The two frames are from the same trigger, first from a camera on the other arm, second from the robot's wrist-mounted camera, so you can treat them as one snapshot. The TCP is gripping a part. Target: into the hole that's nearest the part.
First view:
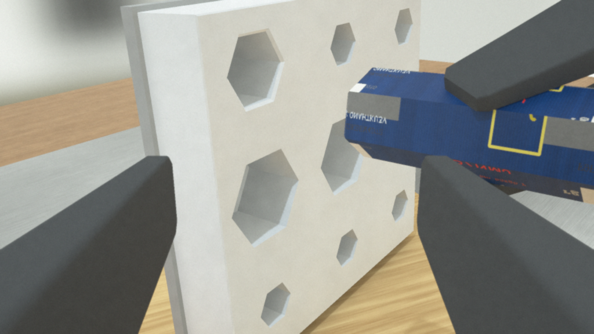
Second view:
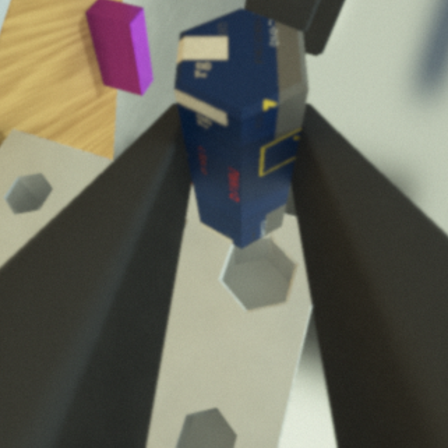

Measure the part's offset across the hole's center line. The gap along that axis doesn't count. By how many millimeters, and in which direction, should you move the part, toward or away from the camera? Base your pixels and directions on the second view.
5.7 mm toward the camera
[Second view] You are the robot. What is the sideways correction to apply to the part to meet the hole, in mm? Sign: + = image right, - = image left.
+6.7 mm
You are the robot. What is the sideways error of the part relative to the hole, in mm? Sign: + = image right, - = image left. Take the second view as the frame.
-6.7 mm
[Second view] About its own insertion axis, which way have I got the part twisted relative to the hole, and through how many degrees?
Counterclockwise, through 19 degrees.
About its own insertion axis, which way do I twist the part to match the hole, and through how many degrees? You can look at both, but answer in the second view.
Clockwise, through 19 degrees.
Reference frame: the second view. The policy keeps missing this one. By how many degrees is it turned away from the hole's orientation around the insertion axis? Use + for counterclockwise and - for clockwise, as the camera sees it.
19°
